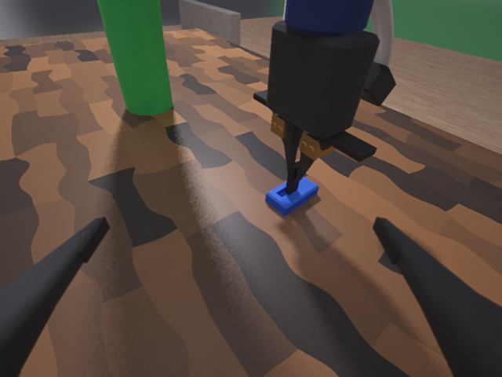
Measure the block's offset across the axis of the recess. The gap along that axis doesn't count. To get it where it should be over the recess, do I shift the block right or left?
left

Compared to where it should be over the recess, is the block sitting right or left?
right

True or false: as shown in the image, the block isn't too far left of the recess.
True
